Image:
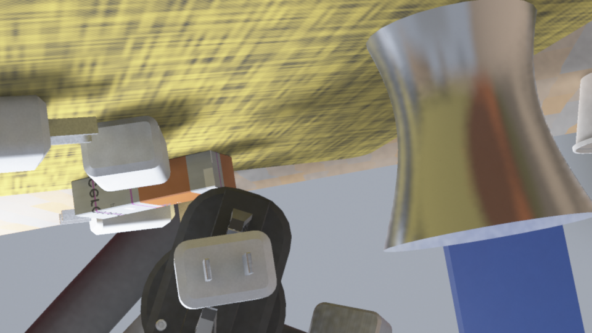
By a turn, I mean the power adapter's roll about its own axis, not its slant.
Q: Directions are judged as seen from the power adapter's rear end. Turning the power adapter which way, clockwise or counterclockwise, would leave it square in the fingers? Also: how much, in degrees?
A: 26 deg counterclockwise
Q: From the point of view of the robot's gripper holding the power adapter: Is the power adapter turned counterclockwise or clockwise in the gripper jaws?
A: Clockwise
